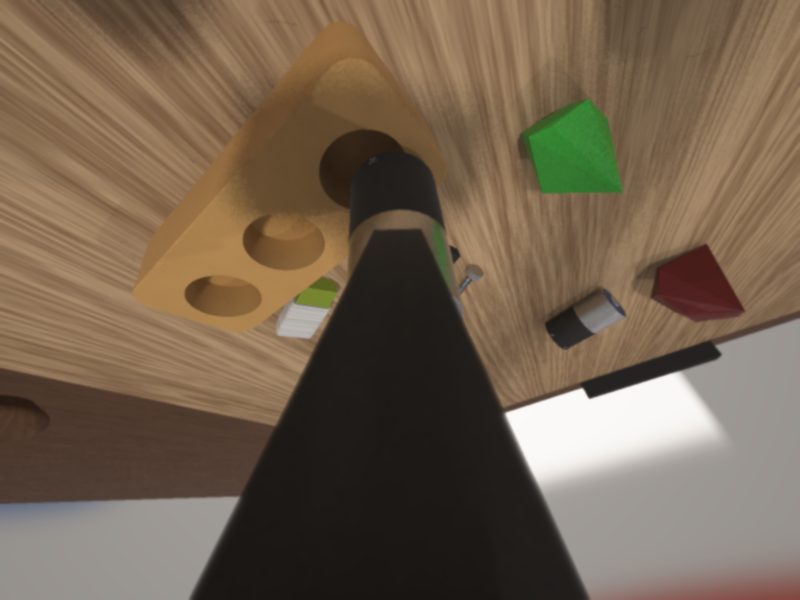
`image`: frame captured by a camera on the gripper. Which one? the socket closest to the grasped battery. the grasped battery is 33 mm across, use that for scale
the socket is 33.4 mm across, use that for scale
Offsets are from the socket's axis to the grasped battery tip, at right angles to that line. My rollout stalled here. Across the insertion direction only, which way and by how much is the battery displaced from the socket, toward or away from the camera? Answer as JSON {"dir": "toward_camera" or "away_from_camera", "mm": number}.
{"dir": "away_from_camera", "mm": 9.1}
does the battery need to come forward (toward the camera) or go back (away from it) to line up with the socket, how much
forward, 9.1 mm
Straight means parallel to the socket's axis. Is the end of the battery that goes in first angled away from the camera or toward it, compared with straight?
away
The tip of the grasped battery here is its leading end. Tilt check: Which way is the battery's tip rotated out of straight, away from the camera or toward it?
The tip is rotated 3° away from the camera.
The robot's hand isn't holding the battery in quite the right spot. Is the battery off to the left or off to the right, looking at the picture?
It's off to the right.
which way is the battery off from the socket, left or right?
right
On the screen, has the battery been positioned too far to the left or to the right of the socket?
It has been positioned too far to the right.
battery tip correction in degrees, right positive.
-8
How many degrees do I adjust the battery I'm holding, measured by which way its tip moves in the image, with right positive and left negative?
-8°
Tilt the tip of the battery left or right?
Left
